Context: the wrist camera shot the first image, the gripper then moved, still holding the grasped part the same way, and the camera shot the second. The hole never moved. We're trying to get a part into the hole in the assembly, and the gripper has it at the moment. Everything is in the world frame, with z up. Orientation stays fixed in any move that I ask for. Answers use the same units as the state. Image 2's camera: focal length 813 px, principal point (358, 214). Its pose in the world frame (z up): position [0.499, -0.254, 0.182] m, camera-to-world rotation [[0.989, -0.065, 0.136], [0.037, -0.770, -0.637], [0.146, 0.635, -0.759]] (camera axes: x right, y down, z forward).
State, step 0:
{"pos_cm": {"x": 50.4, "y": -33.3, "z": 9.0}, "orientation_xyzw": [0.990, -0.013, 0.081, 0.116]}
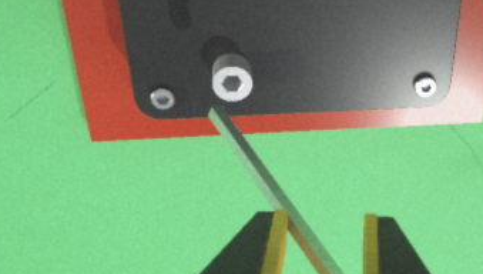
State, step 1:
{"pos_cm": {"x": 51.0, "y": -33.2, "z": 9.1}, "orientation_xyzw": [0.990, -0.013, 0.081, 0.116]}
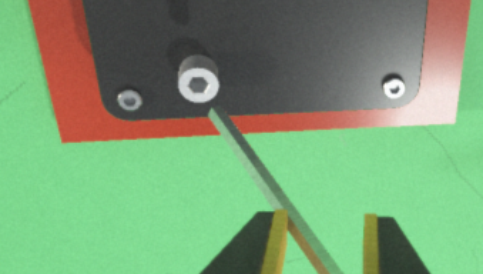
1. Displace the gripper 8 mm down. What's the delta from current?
{"x": 0.0, "y": 0.0, "z": -0.8}
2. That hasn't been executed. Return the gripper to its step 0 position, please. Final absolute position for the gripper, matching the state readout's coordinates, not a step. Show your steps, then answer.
Now at {"x": 51.0, "y": -33.2, "z": 9.1}
Move by {"x": -0.6, "y": -0.1, "z": -0.1}
x: 51.0 - 0.6 = 50.4
y: -33.2 - 0.1 = -33.3
z: 9.1 - 0.1 = 9.0
=> {"x": 50.4, "y": -33.3, "z": 9.0}
